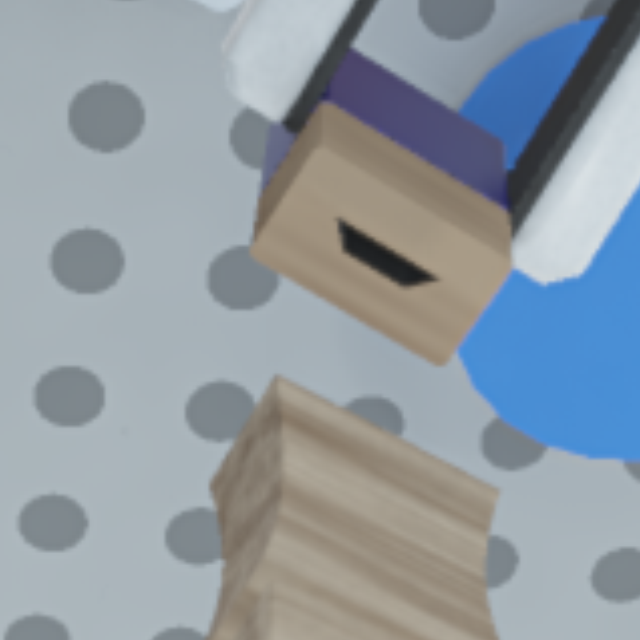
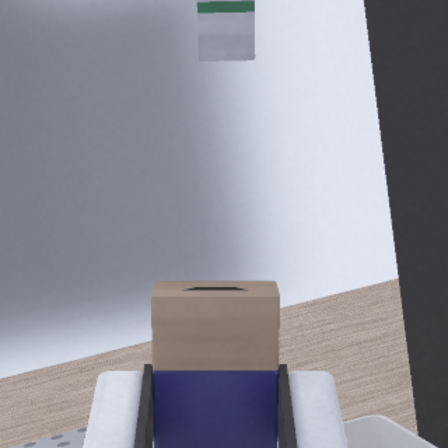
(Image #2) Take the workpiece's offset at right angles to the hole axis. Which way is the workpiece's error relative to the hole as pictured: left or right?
Right
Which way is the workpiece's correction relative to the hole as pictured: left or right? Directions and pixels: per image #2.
Left
